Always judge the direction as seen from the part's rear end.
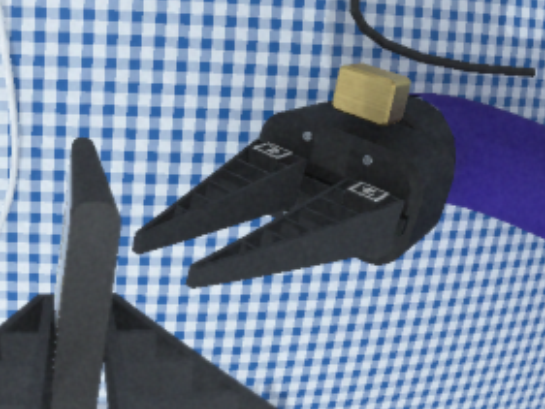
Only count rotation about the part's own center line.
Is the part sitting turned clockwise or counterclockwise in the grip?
clockwise
